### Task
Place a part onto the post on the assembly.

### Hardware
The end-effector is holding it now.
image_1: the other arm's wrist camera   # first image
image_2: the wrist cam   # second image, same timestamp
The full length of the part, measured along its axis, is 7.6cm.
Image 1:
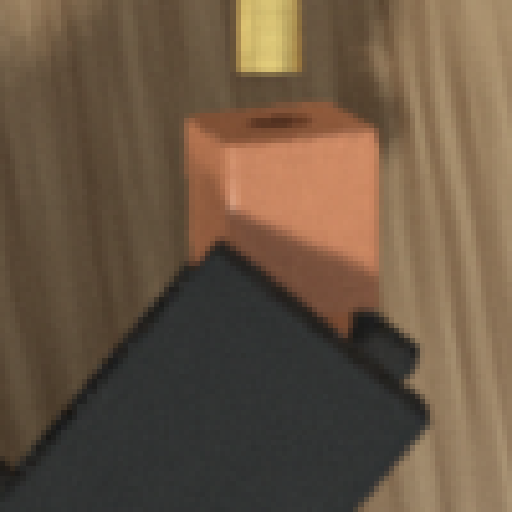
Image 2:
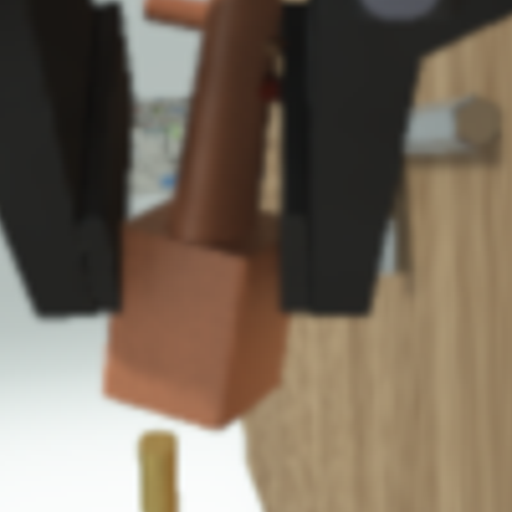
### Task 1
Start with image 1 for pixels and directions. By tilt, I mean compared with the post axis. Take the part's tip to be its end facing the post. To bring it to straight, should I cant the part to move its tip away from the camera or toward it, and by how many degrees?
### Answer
Tip away from the camera, 8°
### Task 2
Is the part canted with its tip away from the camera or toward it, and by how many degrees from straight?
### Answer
Tip toward the camera, 8°
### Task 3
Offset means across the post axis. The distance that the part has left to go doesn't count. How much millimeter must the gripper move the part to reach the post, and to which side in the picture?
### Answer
1 mm to the left
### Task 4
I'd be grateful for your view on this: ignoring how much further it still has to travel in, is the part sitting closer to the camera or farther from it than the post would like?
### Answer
farther
